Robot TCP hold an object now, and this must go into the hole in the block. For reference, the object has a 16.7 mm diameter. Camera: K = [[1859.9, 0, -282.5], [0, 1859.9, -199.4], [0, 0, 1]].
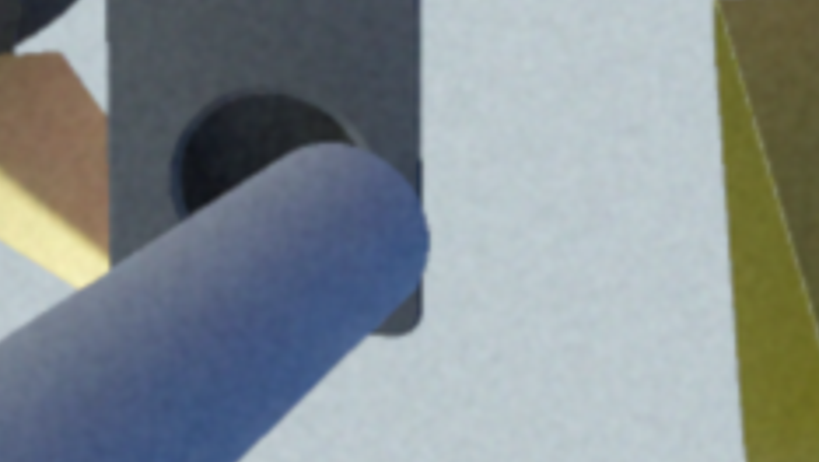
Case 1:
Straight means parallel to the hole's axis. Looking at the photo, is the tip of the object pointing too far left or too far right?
It's pointing too far right.

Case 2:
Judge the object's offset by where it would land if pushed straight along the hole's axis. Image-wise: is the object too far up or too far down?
Too far up

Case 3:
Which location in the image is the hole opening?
x=272, y=184

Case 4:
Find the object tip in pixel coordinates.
x=340, y=229

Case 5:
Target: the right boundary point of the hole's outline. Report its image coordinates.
x=367, y=191

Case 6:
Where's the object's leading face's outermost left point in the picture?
x=255, y=215

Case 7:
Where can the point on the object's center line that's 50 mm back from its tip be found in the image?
x=132, y=395

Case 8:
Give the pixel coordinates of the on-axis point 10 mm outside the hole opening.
x=271, y=208

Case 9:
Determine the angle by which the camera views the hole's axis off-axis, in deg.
14°

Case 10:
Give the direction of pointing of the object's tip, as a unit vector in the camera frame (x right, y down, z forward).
[0.58, -0.06, 0.81]

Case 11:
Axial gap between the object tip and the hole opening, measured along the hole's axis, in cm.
Can't tell exactly when looking along the axis: roughly 0.00 to 2.20 cm. A side view would settle it.

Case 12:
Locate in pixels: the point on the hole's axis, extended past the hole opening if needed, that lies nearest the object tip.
x=270, y=232

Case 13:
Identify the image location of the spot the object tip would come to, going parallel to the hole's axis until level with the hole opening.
x=335, y=181
